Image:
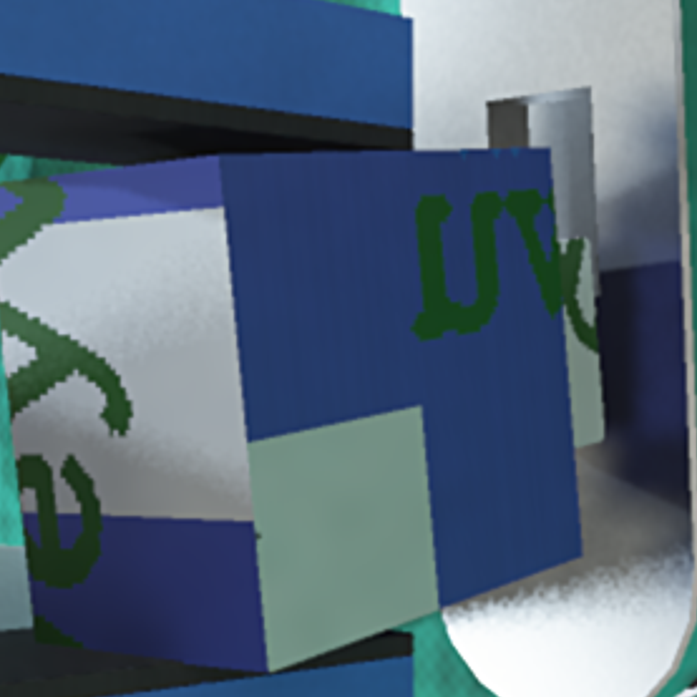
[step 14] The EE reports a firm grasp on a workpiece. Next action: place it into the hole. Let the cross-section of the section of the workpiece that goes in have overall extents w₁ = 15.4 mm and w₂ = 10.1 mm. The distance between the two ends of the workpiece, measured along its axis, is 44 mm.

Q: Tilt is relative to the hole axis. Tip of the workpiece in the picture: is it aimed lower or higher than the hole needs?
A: higher

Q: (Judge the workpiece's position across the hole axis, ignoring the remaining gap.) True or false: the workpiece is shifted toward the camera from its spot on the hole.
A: True

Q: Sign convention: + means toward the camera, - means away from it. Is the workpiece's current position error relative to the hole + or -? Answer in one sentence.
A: The error is +.

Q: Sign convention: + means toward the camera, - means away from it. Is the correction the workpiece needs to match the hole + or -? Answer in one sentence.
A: The correction is -.

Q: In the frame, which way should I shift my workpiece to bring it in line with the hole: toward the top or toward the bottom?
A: top

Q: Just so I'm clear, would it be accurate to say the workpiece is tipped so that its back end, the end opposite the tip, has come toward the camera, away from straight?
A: Yes
